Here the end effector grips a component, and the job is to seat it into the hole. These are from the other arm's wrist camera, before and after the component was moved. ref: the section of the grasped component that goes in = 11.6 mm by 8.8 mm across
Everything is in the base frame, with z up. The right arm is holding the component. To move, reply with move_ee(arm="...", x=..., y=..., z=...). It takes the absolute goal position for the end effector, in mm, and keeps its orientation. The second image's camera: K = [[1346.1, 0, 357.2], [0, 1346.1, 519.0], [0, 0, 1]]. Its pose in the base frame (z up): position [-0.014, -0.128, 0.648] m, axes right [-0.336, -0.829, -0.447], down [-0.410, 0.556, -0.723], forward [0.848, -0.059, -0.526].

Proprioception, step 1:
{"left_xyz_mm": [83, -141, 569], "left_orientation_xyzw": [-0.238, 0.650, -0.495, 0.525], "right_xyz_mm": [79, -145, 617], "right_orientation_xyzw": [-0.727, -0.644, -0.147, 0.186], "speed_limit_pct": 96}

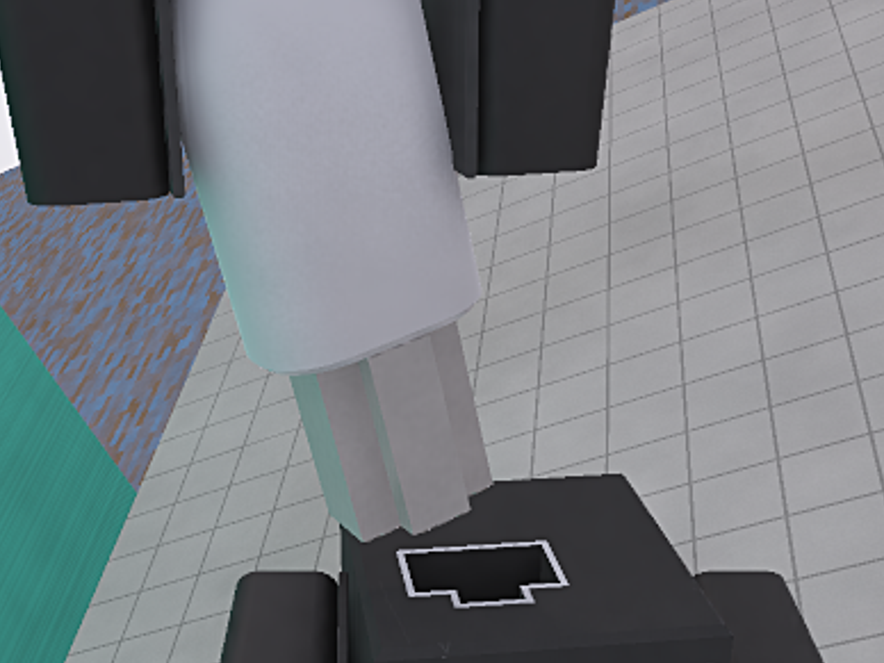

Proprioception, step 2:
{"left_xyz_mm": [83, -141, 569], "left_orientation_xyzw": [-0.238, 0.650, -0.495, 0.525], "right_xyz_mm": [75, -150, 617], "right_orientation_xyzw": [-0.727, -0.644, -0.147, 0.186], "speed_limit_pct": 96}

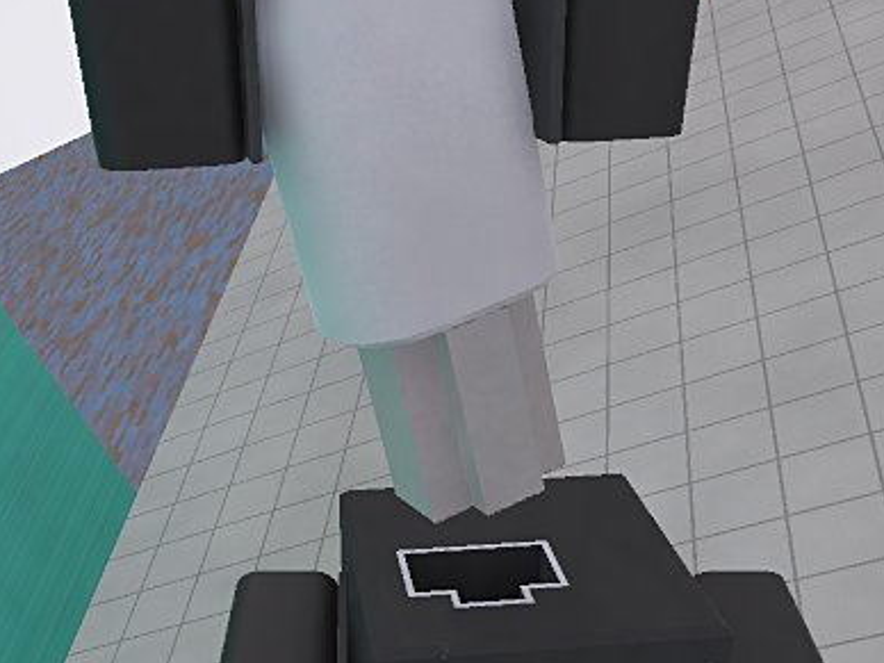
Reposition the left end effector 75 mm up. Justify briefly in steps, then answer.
Now at [83, -141, 569]
Move by [0, 0, 75]
x: 83 + 0 = 83
y: -141 + 0 = -141
z: 569 + 75 = 644
So: move_ee(arm="left", x=83, y=-141, z=644)
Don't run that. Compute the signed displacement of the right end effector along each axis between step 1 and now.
[-4, -5, 0]
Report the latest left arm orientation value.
[-0.238, 0.650, -0.495, 0.525]
